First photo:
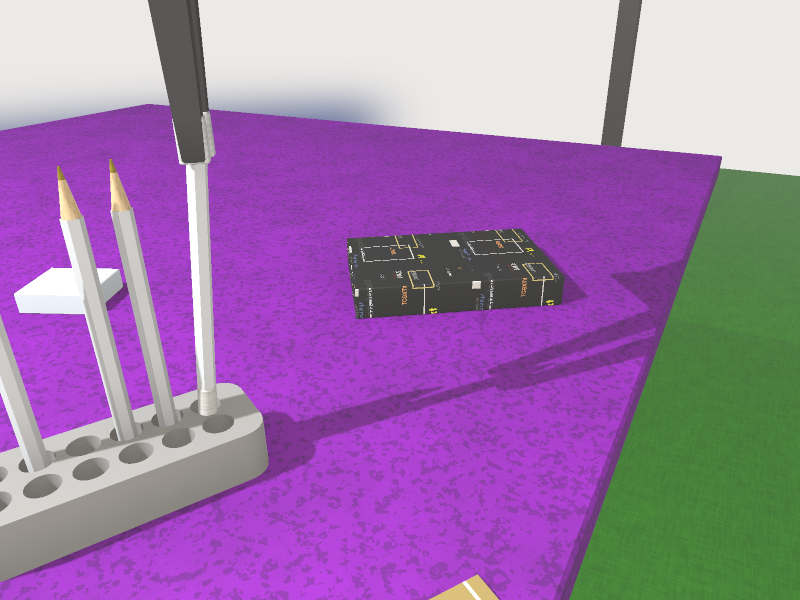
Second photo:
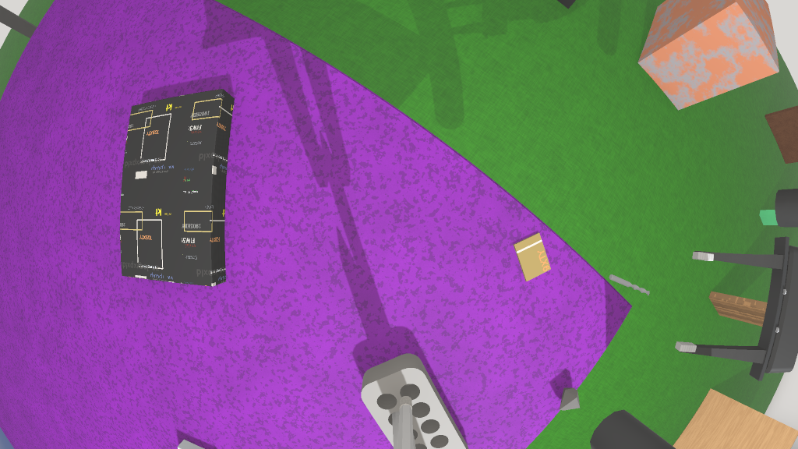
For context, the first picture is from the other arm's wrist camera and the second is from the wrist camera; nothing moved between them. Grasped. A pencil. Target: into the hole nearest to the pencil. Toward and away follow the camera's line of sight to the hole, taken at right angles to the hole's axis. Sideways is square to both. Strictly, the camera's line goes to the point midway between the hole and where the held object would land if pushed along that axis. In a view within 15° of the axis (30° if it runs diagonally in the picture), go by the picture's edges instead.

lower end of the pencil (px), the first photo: [208, 412]
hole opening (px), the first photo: [218, 423]
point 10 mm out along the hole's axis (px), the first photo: [215, 406]
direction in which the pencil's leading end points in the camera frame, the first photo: [-0.08, 0.92, 0.38]
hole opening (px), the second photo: [410, 392]
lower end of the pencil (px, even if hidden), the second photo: [405, 400]
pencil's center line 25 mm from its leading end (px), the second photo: [405, 416]
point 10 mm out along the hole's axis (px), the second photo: [411, 399]
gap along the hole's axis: 4.4 mm
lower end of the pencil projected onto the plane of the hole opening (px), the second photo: [405, 397]
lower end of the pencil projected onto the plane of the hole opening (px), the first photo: [209, 420]

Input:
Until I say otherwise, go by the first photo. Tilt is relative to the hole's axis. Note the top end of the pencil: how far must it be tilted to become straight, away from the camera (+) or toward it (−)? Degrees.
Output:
-3°

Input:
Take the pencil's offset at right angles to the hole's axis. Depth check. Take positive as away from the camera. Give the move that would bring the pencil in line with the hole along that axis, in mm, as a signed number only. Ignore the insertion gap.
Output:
-4.1

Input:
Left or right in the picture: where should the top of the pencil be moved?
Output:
Left

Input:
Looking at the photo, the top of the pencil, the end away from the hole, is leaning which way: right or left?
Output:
right

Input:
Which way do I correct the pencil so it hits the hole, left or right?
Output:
right

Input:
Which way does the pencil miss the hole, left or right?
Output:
left

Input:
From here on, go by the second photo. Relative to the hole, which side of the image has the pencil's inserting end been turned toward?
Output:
Right

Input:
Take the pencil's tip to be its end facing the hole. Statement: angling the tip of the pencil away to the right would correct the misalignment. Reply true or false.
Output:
false
